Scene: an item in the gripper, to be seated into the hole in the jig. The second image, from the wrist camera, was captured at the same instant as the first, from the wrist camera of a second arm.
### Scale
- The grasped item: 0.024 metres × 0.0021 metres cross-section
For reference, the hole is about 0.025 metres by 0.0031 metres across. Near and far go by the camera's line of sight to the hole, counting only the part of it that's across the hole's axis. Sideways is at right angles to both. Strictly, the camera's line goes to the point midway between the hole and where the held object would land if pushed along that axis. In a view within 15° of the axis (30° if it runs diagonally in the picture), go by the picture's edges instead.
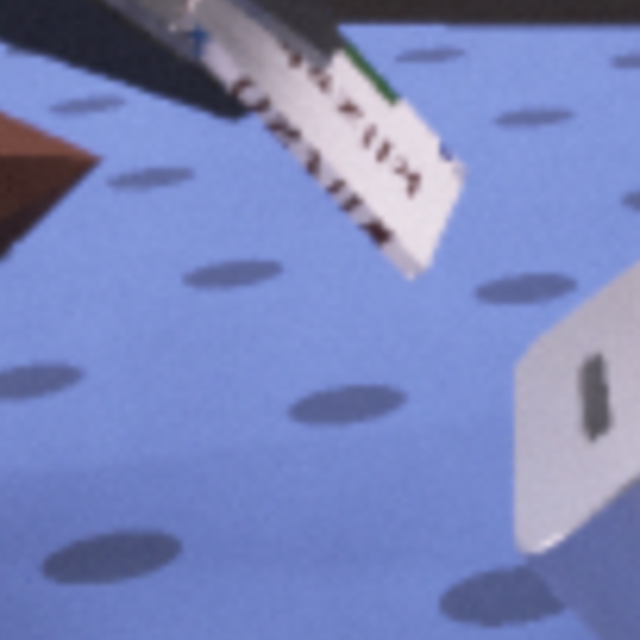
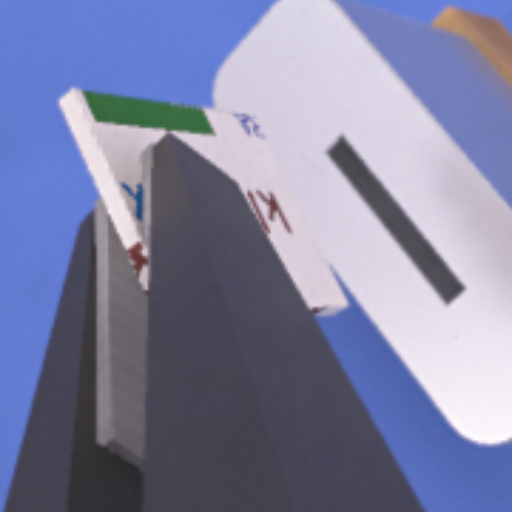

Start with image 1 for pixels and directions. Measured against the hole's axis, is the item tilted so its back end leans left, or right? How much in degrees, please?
left, 0.7°
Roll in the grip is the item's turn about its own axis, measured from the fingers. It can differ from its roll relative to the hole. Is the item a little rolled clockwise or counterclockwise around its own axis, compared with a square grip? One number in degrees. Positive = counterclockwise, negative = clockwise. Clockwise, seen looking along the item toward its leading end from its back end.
-11.7
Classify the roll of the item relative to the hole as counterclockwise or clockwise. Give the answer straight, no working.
clockwise
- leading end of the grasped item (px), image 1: [440, 224]
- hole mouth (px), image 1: [593, 394]
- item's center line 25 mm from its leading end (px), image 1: [263, 30]
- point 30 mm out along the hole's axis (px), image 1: [396, 172]
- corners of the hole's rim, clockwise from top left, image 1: [578, 365], [601, 347], [610, 427], [585, 447]
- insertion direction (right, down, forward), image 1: [0.59, 0.73, 0.34]
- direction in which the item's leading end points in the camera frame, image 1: [0.59, 0.72, 0.36]
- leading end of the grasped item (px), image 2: [293, 212]
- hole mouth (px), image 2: [392, 218]
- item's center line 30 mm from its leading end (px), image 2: [127, 204]
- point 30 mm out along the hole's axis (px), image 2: [258, 206]
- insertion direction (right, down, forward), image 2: [0.57, 0.06, 0.82]
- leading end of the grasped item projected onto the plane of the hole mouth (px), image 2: [394, 221]
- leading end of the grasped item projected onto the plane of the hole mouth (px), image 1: [593, 396]
